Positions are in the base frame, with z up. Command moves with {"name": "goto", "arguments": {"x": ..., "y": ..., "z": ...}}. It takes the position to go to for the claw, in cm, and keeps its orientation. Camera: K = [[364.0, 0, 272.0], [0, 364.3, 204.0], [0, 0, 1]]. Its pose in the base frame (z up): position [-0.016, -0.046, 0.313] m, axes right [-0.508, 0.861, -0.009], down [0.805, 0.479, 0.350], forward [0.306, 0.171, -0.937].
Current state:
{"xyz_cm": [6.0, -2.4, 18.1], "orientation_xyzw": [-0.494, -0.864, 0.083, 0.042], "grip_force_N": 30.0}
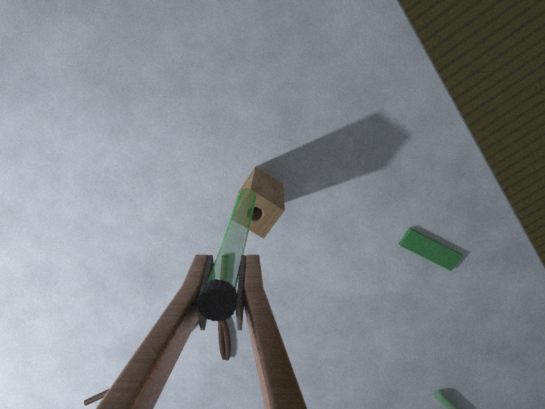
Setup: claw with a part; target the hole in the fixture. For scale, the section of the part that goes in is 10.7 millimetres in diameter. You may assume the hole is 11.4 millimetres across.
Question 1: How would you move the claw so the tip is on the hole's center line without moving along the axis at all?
{"name": "goto", "arguments": {"x": 8.9, "y": -0.5, "z": 18.1}}
